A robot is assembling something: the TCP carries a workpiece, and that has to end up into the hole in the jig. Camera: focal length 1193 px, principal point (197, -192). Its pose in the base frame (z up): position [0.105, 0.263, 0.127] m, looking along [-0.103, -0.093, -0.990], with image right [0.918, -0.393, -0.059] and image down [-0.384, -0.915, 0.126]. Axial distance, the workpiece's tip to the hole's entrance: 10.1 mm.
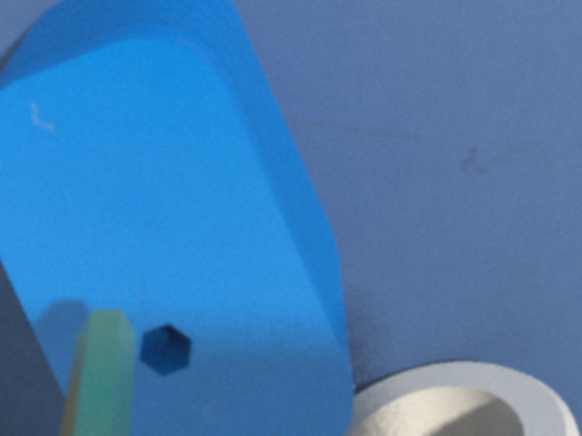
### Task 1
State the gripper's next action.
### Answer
Tilt the workpiece's rear end 4° left and 7° to the far side, pivoting on its tip. Turn it 24° counterclockwise, as seen from its rear end. Move the workpiece 5.3 mm right and 6.7 mm to the far side. Then guide it straight in.

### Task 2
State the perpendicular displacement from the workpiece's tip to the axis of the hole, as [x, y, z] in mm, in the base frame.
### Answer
[0.6, -8.5, 0.0]

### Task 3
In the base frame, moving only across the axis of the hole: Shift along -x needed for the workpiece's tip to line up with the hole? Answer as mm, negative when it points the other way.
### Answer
-0.6

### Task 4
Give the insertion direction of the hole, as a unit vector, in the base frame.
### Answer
[0.00, 0.00, -1.00]

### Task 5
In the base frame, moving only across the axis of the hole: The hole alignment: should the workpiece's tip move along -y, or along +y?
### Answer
-y
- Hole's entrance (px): (165, 350)
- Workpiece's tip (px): (106, 333)
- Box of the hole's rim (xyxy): [139, 324, 191, 375]
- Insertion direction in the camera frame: [0.06, -0.13, 0.99]
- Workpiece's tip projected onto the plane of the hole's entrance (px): (121, 270)
